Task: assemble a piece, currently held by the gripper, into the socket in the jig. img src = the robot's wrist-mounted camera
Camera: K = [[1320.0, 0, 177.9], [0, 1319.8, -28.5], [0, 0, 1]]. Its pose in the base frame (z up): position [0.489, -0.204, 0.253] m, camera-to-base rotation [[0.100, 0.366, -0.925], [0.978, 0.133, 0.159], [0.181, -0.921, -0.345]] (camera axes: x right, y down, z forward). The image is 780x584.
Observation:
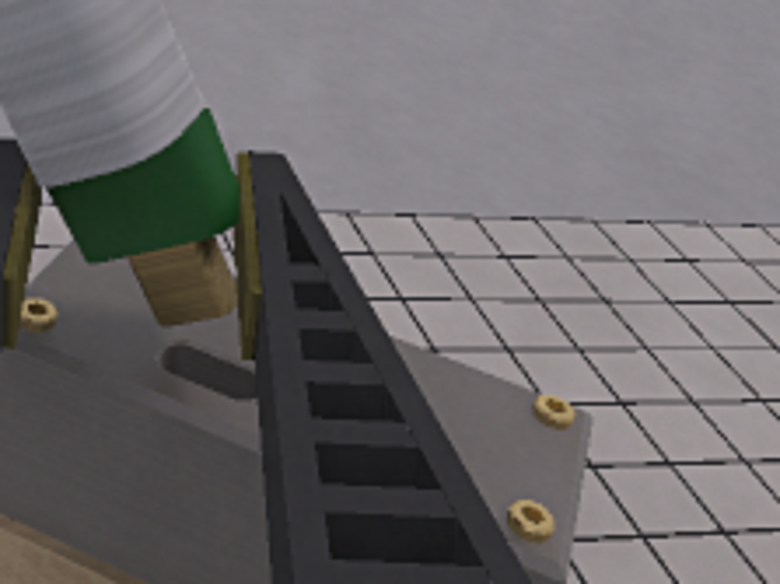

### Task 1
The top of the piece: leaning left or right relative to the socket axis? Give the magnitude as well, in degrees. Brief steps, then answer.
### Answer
Tip at (200, 311)
30 mm back along its center line: (108, 112)
If it were straight, that would be at (245, 112)
The difference has a component of 135.6 px left
At about 7.84 px/mm, that's 135.6 / 7.84 = 17.3 mm
Its top leans asin(17.3 / 30) = 35° that way, so its tip points right
So: 35 deg left
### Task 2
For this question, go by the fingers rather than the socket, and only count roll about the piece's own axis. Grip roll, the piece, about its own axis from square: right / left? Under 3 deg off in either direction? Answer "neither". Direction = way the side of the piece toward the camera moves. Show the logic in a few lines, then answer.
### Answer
Across its tip, its midline runs from (164, 318) to (237, 304)
Square in the fingers, that would run from (160, 328) to (240, 295)
So it's rolled about 26° left
So: Left
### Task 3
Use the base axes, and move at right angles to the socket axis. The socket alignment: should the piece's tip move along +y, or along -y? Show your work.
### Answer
Move right ≈ 3.0 mm, along [0.25, 0.97, 0.00]
Move farther from the camera ≈ -1.3 mm, along [-0.97, 0.25, 0.00]
y: 3.0 × 0.97 + -1.3 × 0.25 = 2.6 mm
So: +y
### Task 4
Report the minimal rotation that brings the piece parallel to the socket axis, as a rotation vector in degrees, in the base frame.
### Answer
[-33, 14, 0]
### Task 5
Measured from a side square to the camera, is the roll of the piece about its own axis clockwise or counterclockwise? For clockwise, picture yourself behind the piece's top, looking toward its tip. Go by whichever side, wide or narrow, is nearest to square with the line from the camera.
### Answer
Clockwise
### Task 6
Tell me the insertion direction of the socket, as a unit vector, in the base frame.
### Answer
[0.00, 0.00, -1.00]
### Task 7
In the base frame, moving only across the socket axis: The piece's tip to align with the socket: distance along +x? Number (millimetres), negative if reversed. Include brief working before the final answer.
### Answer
Move right ≈ 3.0 mm, along [0.25, 0.97, 0.00]
Move farther from the camera ≈ -1.3 mm, along [-0.97, 0.25, 0.00]
x: 3.0 × 0.25 + -1.3 × -0.97 = 2.0 mm
So: +2.0
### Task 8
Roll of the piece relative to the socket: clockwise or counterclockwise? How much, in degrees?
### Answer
2 deg clockwise
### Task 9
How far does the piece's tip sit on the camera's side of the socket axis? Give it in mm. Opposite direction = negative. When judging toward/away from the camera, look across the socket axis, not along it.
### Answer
-1.3
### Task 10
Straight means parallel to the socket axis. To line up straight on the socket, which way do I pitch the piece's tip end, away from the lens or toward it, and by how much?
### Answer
Away from the lens, 6°
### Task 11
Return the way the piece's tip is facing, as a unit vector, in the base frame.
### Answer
[0.23, 0.54, -0.81]
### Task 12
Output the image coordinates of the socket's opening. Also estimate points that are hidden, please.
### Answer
(211, 368)
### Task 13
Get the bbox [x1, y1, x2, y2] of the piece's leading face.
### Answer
[161, 296, 240, 327]
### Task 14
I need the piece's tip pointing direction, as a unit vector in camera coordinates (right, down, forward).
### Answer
[0.40, 0.90, 0.16]
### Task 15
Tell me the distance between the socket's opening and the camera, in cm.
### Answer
18.5 cm
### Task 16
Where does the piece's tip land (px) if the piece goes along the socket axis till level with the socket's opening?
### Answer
(190, 357)
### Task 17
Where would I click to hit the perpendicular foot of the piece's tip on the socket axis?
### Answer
(221, 322)
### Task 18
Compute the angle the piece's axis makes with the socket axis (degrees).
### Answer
36
